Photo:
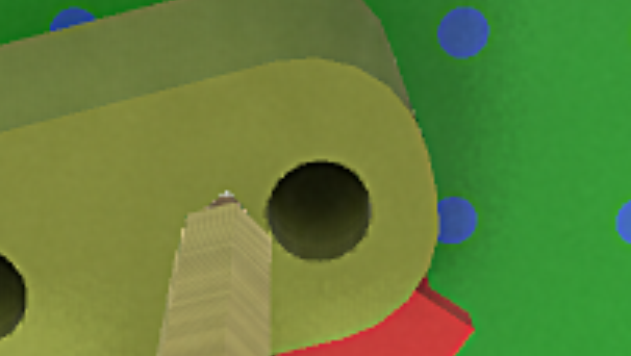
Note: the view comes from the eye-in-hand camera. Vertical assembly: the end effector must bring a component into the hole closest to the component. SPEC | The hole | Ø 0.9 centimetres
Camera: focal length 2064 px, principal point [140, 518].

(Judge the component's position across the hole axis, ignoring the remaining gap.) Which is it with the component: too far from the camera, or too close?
Too close to the camera, 2.3 mm.
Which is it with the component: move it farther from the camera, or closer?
Move it farther from the camera, 2.3 mm.
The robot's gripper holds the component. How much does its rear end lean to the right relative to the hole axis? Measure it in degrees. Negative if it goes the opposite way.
-1.2
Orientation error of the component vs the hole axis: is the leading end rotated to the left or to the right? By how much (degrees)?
1.2 degrees right
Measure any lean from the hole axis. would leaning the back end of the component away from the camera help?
yes
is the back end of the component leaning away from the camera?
no
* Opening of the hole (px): [319, 212]
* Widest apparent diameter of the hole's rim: 105 px
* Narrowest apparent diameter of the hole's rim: 99 px
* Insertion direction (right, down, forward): [0.03, -0.42, 0.90]
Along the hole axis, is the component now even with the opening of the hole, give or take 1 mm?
Yes
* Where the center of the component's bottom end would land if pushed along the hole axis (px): [227, 195]
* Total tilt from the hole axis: 4.0 degrees
